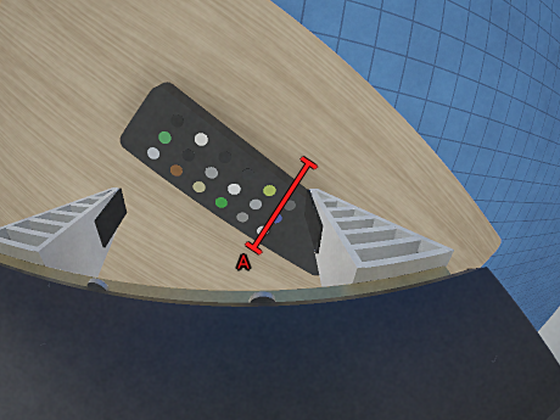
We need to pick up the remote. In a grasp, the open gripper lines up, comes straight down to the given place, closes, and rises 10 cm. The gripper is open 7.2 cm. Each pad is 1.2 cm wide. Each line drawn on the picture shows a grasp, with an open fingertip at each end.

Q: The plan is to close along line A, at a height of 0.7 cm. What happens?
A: It's held firmly, and lifts cleanly.
